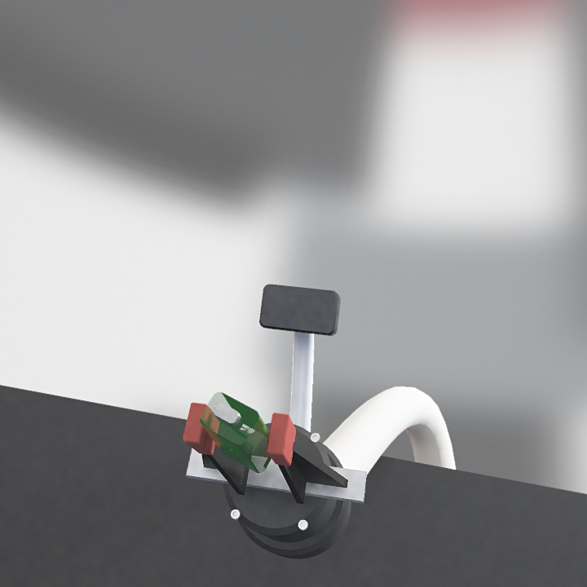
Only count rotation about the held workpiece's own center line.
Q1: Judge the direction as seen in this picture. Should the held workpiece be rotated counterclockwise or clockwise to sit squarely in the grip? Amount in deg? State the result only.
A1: 20° counterclockwise

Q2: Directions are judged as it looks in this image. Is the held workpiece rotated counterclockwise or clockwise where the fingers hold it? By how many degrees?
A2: 20° clockwise

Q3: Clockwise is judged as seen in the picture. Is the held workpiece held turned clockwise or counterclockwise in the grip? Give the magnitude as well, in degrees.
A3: 20° clockwise
